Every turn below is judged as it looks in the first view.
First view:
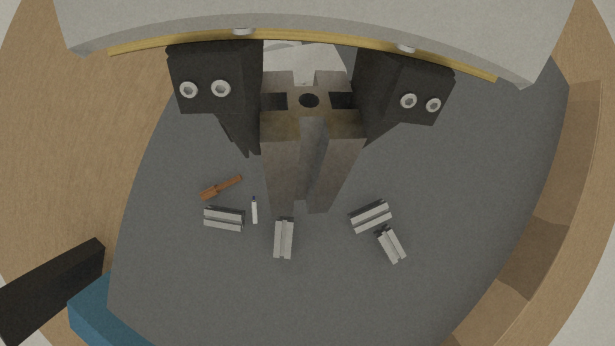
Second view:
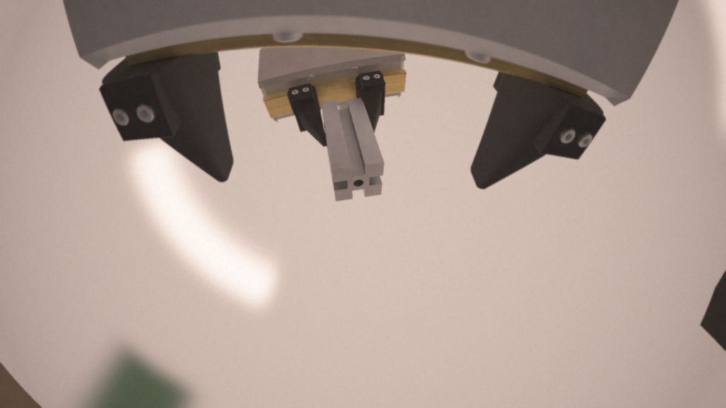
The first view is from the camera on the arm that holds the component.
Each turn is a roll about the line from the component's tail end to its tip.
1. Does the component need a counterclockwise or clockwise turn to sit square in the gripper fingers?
Clockwise
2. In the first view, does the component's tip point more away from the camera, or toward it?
Away
